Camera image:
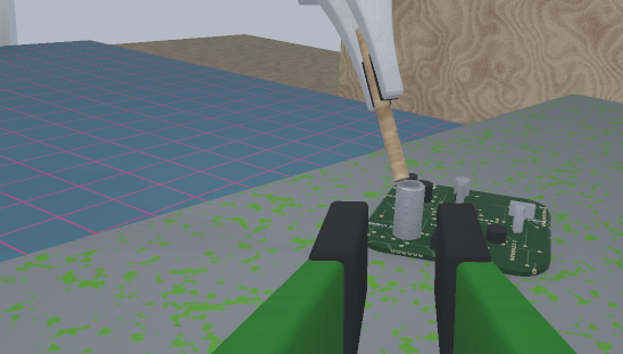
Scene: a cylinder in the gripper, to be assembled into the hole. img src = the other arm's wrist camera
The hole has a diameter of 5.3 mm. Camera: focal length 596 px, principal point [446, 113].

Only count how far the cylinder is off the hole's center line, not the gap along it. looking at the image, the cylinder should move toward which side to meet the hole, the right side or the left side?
the right side
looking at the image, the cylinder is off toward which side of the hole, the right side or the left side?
the left side
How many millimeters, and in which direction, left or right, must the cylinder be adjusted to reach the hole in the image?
3.0 mm, right
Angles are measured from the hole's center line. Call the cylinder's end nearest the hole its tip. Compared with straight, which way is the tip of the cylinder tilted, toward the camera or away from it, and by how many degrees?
Toward the camera, 29°
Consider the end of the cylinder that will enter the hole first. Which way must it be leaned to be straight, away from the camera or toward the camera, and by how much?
Away from the camera, 29°
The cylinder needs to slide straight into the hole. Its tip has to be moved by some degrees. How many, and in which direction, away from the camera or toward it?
29 degrees, away from the camera.
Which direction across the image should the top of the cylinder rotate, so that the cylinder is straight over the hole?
Right
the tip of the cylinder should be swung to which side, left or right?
left
